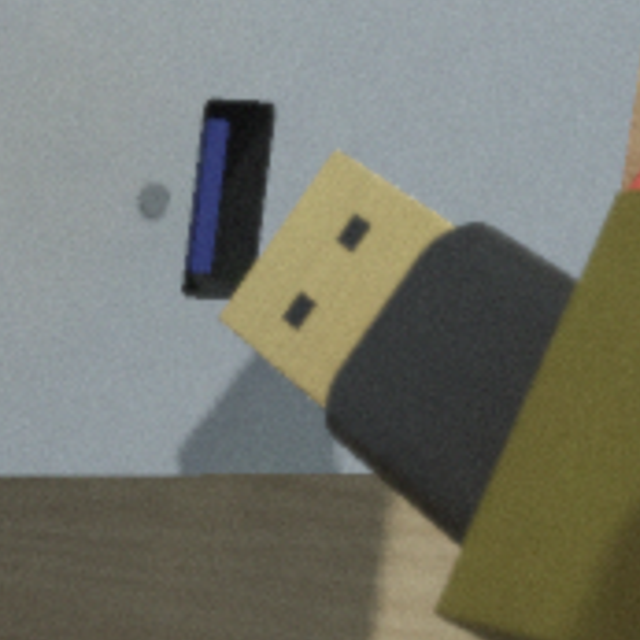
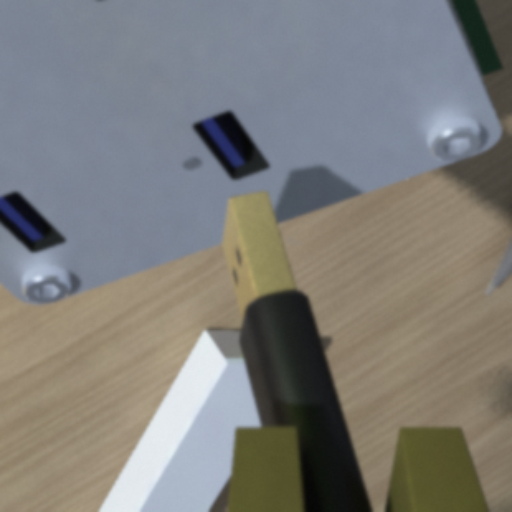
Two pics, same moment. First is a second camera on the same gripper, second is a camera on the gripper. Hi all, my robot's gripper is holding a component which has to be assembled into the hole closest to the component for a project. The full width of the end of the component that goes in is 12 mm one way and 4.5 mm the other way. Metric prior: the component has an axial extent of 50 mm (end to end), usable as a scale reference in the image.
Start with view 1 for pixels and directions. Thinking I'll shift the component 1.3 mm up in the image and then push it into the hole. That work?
No. Swing the component's tail end 11 deg up in the image and 5 deg towards the camera, pivoting on its tip. Twist it 25 deg counterclockwise, as seen from its tail end. Then make that move, and guide it straight in.
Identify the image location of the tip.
[299, 248]
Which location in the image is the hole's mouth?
[229, 200]
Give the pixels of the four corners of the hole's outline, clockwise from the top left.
[204, 97], [277, 101], [252, 299], [180, 298]
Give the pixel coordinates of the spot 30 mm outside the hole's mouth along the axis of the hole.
[532, 307]
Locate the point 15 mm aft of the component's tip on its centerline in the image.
[450, 360]
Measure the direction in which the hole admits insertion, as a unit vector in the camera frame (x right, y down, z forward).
[-0.31, -0.18, 0.93]
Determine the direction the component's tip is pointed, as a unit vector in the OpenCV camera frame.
[-0.32, -0.38, 0.87]
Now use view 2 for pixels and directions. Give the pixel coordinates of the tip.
[243, 216]
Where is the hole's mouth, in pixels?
[232, 146]
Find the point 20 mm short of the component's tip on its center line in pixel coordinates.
[291, 387]
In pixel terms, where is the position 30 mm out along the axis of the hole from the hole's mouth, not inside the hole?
[271, 379]
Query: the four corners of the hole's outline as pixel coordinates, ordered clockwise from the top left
[190, 124], [231, 109], [271, 167], [233, 181]
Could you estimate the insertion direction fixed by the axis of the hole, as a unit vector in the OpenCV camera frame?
[-0.11, -0.72, 0.69]
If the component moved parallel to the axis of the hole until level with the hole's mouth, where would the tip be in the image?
[233, 153]
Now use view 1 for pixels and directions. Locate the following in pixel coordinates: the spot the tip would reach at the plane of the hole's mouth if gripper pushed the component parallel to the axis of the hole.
[221, 219]
